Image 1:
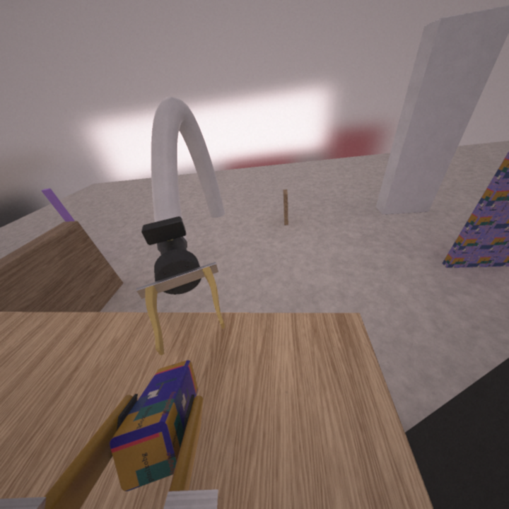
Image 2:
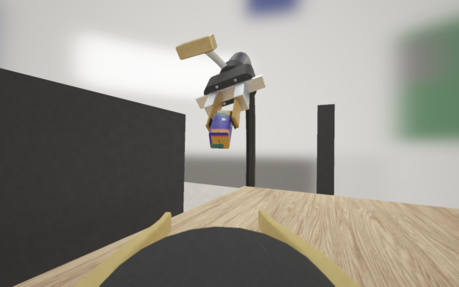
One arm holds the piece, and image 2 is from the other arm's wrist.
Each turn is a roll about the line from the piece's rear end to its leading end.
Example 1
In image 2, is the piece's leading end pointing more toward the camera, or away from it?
Toward

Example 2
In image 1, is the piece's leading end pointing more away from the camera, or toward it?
Away

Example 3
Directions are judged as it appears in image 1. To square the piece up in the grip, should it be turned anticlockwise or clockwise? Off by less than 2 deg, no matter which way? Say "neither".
Clockwise
